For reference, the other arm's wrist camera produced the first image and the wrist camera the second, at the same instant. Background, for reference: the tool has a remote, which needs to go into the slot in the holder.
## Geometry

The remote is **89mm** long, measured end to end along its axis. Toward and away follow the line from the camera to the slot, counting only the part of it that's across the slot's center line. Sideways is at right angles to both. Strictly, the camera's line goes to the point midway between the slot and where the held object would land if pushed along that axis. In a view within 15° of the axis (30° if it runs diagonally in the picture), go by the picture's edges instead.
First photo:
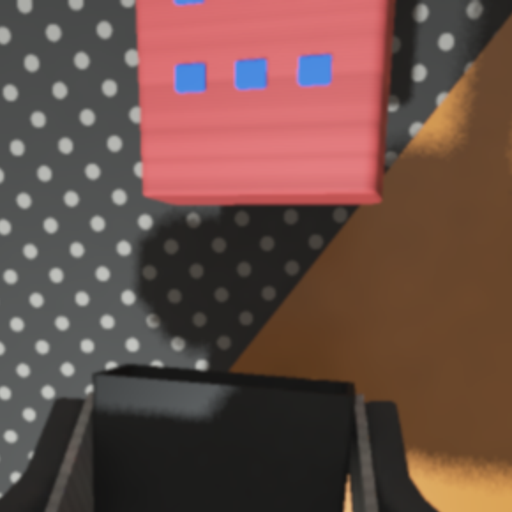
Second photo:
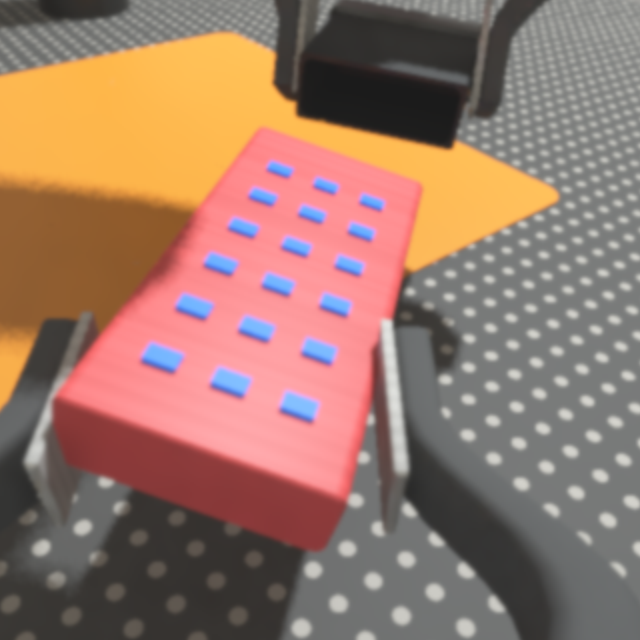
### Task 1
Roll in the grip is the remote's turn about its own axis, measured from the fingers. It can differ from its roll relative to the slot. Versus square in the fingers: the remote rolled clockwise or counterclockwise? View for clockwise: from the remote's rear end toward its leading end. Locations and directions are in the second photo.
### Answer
clockwise
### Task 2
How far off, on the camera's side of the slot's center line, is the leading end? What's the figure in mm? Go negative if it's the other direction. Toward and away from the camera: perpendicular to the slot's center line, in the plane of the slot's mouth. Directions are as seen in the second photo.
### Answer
-7.7
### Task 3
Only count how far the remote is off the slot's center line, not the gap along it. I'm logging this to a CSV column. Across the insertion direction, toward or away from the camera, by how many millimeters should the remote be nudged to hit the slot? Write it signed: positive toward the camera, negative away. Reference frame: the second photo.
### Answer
7.7
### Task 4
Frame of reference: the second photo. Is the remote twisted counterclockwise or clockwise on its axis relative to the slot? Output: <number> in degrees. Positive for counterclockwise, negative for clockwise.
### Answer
-9
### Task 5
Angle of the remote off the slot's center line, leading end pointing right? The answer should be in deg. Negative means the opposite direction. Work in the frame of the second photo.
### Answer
-1
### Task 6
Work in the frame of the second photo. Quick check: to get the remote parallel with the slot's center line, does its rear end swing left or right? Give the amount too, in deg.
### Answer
left, 1°
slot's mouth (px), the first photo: [230, 378]
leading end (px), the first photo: [262, 199]
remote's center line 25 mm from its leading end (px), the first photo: [265, 32]
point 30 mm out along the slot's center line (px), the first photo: [239, 192]
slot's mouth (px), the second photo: [377, 102]
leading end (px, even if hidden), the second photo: [333, 180]
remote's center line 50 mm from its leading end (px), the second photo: [274, 306]
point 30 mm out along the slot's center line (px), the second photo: [349, 153]
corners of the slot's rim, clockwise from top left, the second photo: [303, 56], [463, 89], [449, 145], [299, 113]
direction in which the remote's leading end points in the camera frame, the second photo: [0.23, -0.64, 0.74]
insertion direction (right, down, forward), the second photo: [0.27, -0.65, 0.71]
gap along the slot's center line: 30.2 mm
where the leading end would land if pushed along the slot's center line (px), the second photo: [362, 126]
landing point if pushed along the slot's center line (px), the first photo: [252, 374]
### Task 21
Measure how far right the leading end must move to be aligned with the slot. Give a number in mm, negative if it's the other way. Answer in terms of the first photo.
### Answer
-3.9
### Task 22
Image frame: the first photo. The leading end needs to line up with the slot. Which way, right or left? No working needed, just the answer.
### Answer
left
